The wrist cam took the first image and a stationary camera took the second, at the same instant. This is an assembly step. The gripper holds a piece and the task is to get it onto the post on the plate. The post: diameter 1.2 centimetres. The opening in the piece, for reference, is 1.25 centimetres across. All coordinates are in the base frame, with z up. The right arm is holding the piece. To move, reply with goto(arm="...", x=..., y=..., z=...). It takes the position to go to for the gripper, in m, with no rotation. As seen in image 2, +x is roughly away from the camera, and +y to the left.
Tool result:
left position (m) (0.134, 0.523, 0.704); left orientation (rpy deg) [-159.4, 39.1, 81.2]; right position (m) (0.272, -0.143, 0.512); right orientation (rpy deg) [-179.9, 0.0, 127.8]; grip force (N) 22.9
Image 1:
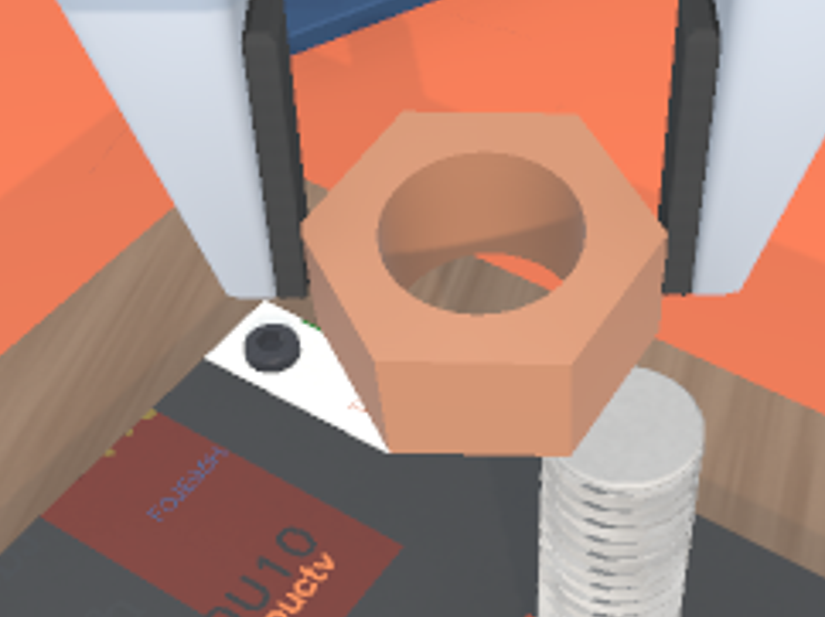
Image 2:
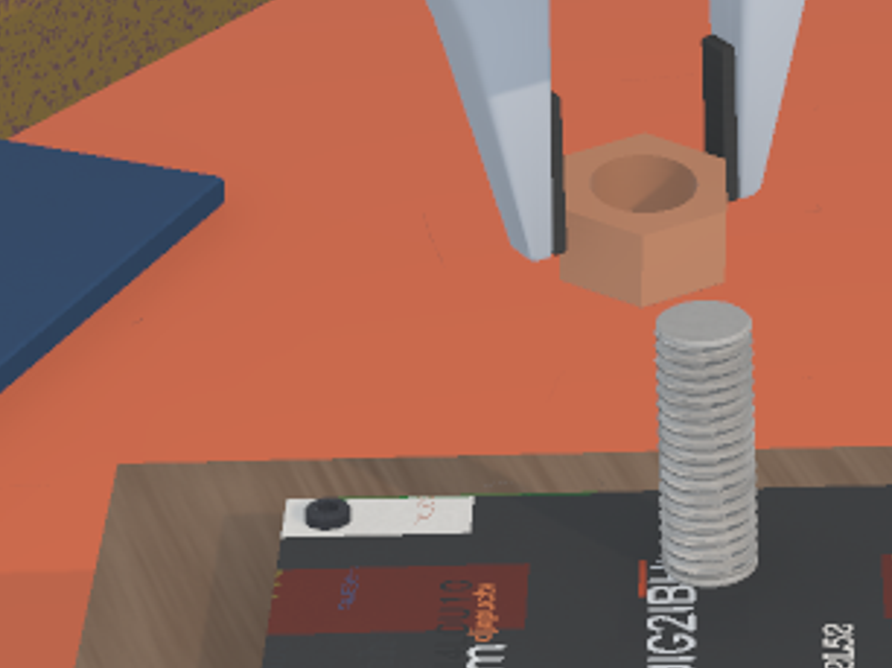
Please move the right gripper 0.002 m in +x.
goto(arm="right", x=0.274, y=-0.143, z=0.512)

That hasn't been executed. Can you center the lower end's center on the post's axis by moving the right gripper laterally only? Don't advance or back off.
goto(arm="right", x=0.280, y=-0.149, z=0.512)
